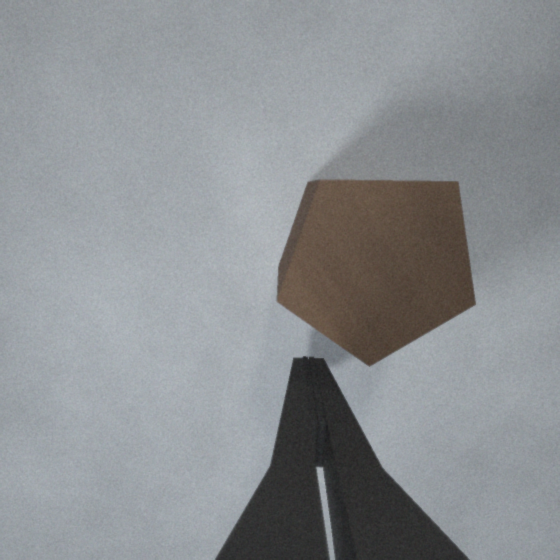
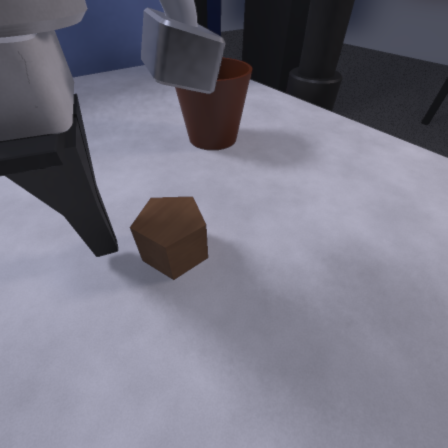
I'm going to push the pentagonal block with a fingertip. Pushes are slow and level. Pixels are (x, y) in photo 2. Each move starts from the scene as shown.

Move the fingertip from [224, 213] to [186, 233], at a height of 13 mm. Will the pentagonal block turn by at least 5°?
No.

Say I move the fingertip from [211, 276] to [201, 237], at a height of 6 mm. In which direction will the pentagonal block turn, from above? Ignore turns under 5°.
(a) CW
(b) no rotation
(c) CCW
c

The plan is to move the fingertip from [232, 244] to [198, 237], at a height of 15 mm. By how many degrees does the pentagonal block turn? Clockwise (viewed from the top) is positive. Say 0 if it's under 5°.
0
